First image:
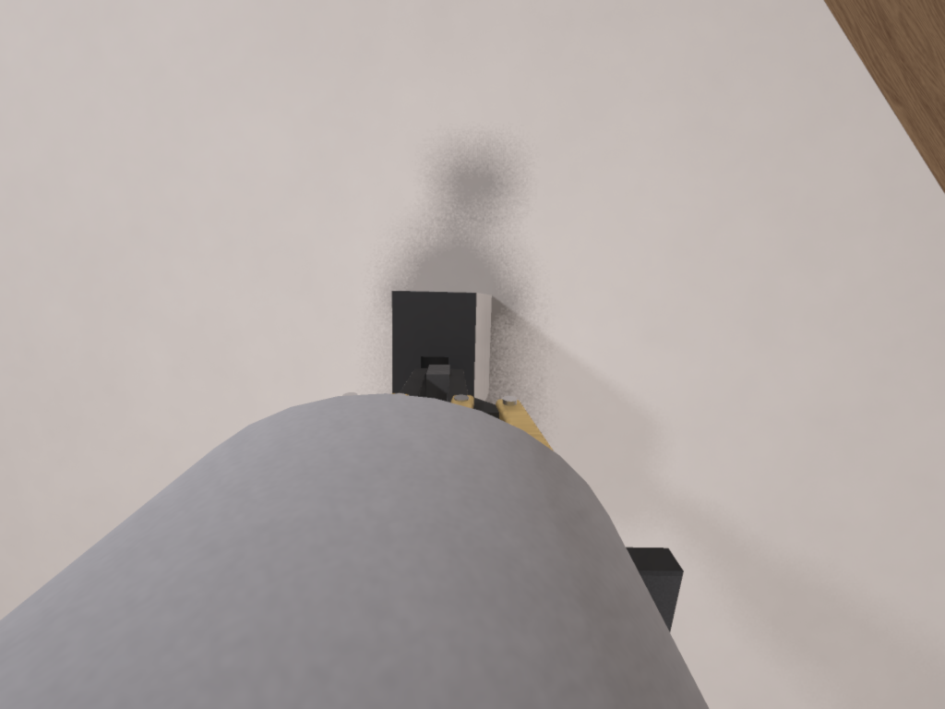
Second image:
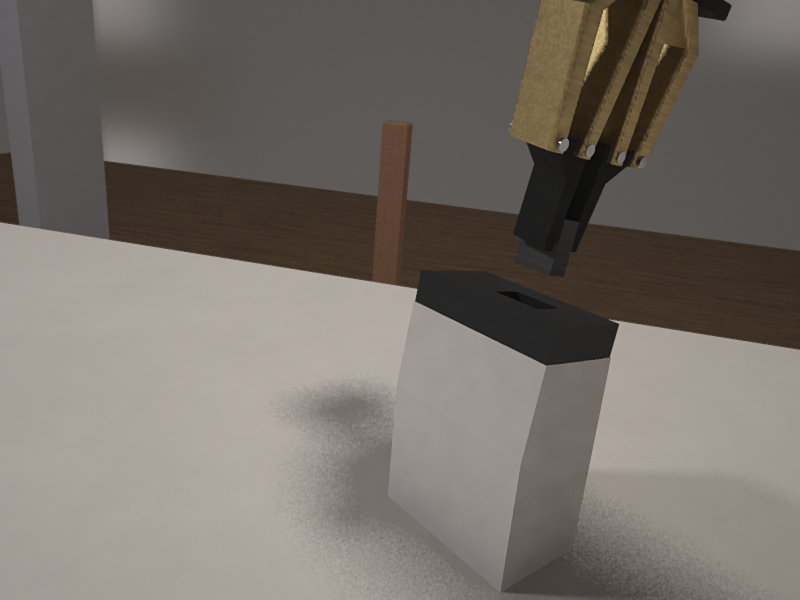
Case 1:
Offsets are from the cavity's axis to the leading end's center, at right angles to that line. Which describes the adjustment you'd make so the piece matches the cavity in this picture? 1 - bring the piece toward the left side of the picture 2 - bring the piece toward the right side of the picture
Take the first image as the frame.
1
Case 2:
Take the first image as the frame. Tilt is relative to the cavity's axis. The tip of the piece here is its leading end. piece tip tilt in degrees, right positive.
-2.3
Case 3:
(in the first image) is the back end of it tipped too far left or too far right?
right
